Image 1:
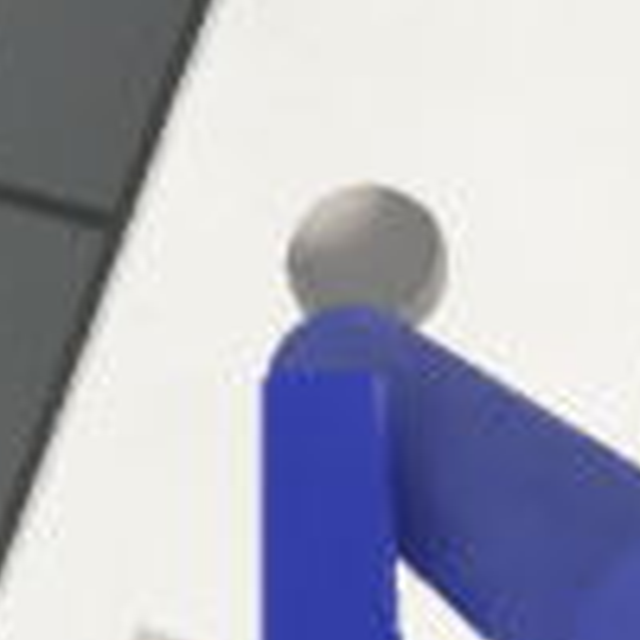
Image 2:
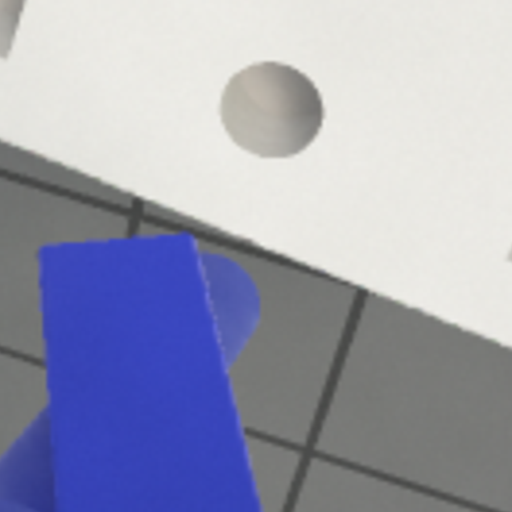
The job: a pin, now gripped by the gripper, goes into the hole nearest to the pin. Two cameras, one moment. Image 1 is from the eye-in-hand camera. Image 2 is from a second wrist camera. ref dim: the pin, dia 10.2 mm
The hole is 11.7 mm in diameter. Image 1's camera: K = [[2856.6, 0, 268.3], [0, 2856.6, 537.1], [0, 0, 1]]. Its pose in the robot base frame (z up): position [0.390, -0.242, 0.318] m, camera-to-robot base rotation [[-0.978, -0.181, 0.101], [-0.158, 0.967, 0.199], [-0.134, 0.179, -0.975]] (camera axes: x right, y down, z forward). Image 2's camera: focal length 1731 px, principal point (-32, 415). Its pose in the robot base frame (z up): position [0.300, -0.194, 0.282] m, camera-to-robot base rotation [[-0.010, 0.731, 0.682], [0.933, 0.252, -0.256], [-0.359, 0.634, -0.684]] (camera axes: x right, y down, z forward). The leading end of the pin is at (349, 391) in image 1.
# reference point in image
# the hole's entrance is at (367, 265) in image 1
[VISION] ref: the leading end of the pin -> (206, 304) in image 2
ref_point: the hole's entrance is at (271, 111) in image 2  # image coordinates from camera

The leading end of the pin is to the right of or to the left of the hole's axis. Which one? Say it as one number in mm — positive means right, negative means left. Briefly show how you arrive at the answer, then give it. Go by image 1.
Tip at (349, 391), hole at (367, 265)
Gap along the axis ≈ 40.8 mm
Pushed straight in, it lands at (333, 288)
Its miss has a component of 33.9 px left
Scale that way ≈ 13.96 px/mm
Offset = 33.9 / 13.96 = 2.4 mm
Final answer: -2.4
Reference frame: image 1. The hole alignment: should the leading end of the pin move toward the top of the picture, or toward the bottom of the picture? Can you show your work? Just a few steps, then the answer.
Tip at (349, 391), hole at (367, 265)
Gap along the axis ≈ 40.8 mm
Pushed straight in, it lands at (333, 288)
Its miss has a component of 23.4 px toward the bottom of the picture
Scale that way ≈ 13.88 px/mm
Offset = 23.4 / 13.88 = 1.7 mm
Final answer: up
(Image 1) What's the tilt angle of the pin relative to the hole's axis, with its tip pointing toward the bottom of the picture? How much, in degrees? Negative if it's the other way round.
0
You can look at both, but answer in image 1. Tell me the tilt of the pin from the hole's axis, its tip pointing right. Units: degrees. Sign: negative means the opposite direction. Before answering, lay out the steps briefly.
Tip at (349, 391)
50 mm back along its center line: (624, 602)
If it were straight, that would be at (383, 614)
The difference has a component of 243.3 px right
At about 24.44 px/mm, that's 243.3 / 24.44 = 10.0 mm
Its back end leans asin(10.0 / 50) = 12° that way, so its tip points left
Final answer: -12
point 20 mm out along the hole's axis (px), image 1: (378, 308)
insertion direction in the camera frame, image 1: [0.00, -0.23, 0.97]
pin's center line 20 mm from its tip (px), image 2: (153, 374)
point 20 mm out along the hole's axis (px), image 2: (234, 186)
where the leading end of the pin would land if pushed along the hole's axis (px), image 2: (285, 131)
